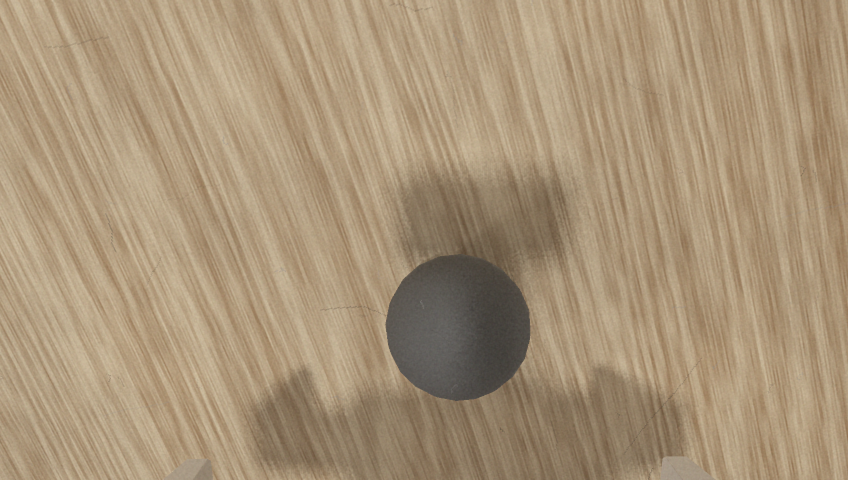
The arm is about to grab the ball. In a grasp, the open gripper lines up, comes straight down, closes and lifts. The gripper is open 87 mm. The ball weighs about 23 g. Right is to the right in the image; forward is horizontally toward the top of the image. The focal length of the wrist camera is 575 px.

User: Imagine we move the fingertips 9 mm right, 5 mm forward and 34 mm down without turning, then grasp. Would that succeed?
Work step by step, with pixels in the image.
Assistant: Open fingertips: (296, 373) and (645, 370)
Their height above the table: 45 mm
Way in: clear.
Between the pads: nothing. They close 4 mm short of it.
Answer: No

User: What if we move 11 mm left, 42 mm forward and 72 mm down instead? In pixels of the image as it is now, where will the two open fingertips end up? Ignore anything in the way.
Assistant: (253, 198) and (544, 194)

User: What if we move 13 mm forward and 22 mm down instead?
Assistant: (245, 362) and (630, 359)
